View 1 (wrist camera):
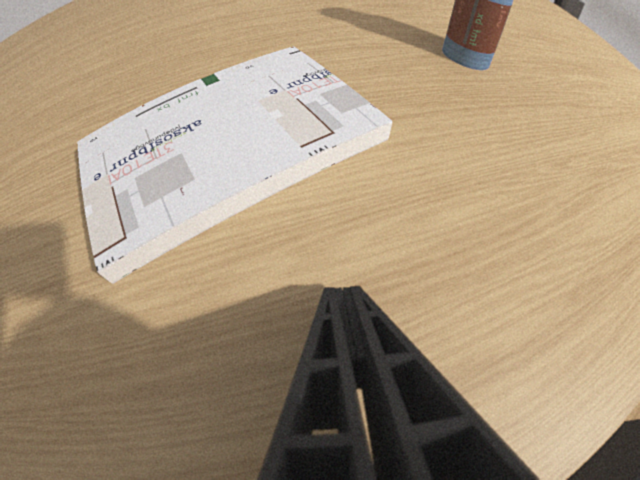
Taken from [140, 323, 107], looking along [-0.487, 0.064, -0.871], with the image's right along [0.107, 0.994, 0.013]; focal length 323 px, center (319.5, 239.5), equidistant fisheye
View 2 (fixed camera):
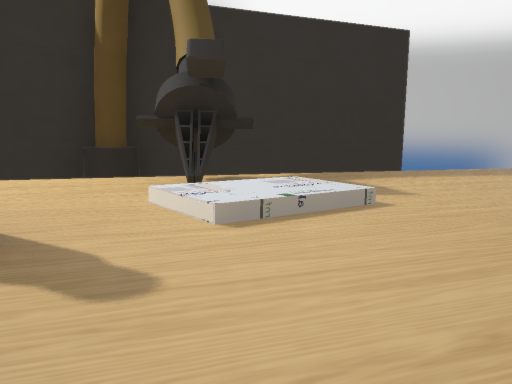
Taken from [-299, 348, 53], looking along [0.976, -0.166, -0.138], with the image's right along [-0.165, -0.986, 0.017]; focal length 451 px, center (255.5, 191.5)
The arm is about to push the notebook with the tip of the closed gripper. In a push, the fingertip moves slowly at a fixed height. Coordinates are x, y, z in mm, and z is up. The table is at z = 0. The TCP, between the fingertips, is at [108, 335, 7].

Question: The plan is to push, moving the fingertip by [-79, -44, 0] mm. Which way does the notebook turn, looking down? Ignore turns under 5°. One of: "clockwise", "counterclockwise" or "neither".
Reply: neither
